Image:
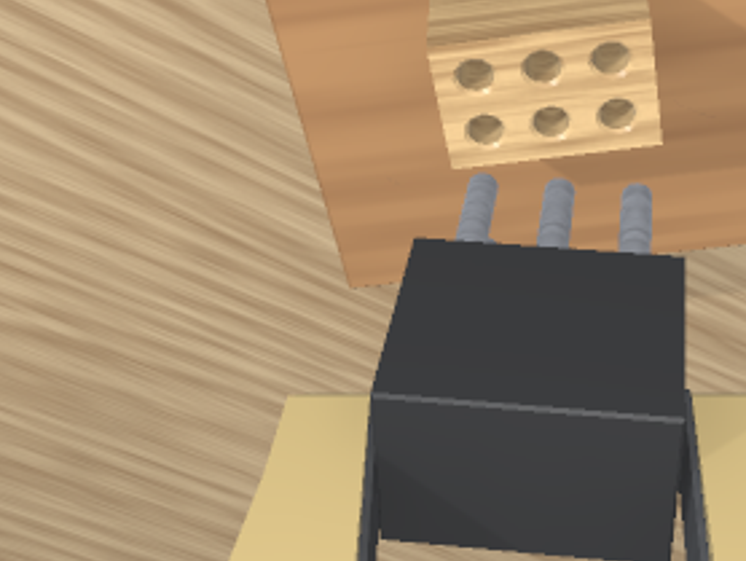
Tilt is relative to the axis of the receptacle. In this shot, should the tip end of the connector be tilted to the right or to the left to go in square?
It should be tilted to the left.
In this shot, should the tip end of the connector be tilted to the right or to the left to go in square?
It should be tilted to the left.
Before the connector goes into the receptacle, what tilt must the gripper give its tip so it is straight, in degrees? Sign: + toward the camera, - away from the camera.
+4.8°
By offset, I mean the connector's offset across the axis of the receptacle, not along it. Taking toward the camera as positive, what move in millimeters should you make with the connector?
0.8 mm
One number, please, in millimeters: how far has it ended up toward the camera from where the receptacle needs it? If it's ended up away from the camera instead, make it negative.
-0.8 mm
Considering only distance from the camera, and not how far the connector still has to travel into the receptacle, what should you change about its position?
Move it closer to the camera
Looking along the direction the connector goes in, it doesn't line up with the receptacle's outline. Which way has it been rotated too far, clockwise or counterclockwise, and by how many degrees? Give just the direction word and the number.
clockwise 8.5
